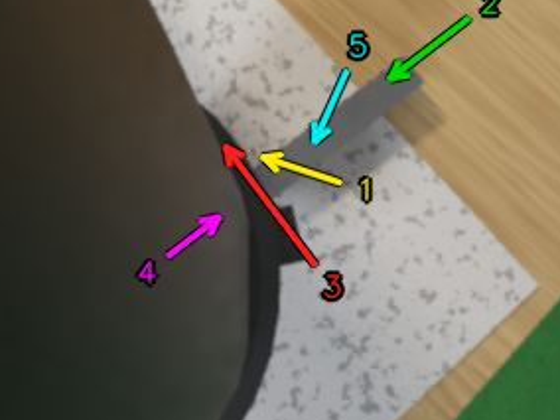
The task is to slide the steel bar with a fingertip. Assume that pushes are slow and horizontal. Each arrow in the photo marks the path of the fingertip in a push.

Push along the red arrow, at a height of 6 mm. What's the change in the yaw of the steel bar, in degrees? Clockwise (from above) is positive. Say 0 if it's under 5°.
35

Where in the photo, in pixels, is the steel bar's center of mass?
(313, 145)

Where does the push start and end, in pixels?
From (314, 264) to (226, 147)
